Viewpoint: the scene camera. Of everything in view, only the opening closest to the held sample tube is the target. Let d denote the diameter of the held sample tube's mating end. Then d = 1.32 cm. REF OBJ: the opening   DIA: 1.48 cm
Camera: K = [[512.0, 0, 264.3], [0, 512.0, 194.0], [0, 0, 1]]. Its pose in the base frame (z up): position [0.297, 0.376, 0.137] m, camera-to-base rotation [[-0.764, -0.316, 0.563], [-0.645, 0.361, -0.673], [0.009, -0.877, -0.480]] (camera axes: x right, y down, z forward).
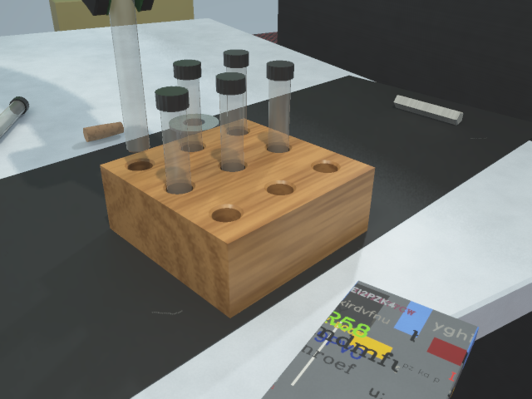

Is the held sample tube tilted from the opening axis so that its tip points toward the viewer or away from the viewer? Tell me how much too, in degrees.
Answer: 0°
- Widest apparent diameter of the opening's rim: 25 px
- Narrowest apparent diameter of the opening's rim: 10 px
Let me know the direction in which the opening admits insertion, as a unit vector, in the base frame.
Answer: [0.00, 0.00, -1.00]
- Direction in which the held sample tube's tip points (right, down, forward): [-0.01, 0.88, 0.48]
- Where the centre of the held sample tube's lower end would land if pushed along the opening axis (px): (140, 164)
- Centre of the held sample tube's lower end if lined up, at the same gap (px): (138, 148)
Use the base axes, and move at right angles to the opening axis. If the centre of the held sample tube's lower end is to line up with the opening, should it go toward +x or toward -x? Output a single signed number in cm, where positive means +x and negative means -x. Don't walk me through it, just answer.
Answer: 0.07
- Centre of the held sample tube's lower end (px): (138, 148)
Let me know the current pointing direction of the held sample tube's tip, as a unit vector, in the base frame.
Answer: [0.00, 0.00, -1.00]
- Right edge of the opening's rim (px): (152, 163)
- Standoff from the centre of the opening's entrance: 1.03 cm
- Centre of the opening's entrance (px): (139, 164)
